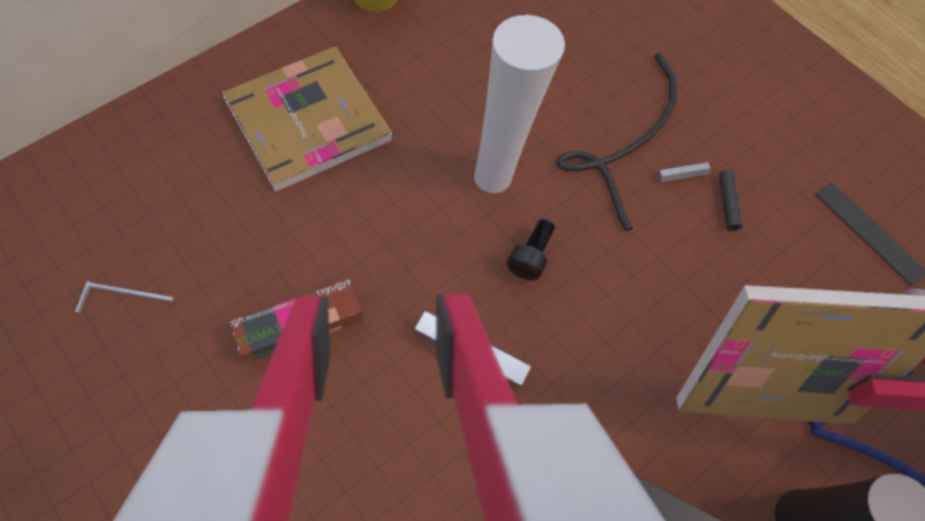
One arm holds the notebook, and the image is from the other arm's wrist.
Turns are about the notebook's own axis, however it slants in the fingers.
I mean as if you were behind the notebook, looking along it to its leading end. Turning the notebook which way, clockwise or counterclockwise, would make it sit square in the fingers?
Counterclockwise
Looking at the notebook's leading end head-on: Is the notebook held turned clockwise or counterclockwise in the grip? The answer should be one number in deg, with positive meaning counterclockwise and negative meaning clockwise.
13
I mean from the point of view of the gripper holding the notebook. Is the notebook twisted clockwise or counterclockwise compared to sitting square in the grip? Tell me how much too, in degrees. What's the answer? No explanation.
Clockwise, 13°
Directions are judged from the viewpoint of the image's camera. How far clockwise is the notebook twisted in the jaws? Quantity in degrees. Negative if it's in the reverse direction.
-13
